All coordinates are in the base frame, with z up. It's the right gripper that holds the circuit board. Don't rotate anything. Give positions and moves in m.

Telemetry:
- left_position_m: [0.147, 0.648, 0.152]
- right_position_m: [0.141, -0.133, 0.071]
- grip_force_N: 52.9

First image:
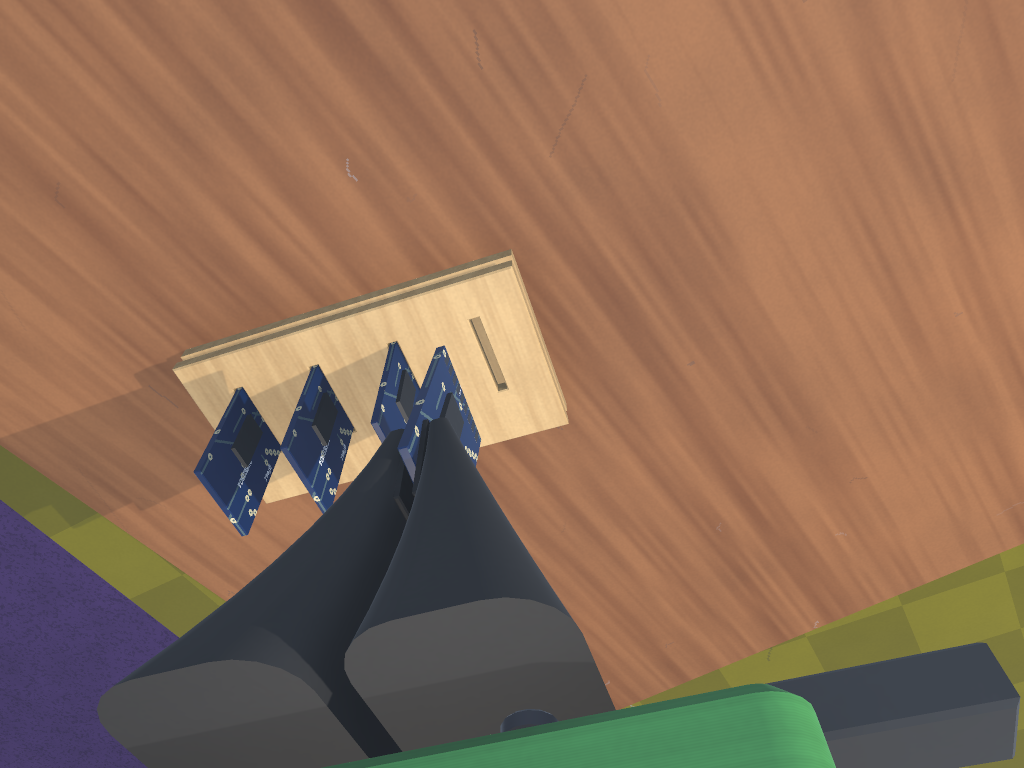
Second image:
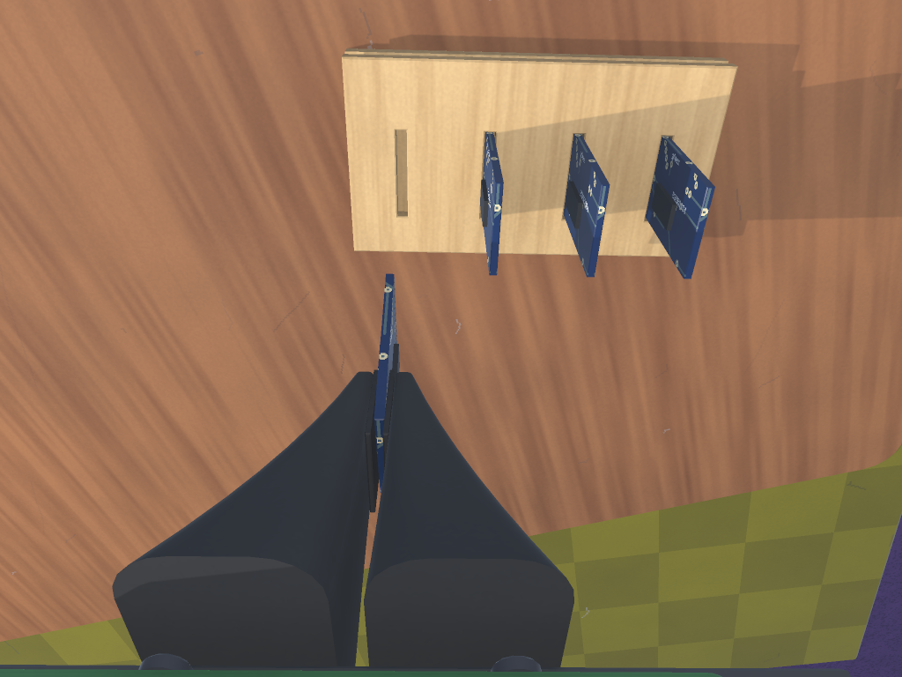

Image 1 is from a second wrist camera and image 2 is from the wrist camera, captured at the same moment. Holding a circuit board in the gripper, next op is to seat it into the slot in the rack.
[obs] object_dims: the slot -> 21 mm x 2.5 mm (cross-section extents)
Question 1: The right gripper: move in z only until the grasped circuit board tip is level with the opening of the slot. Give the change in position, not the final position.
[0.000, 0.000, -0.037]
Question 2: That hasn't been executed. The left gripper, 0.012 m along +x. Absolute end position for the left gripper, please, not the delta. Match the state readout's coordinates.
[0.159, 0.648, 0.152]
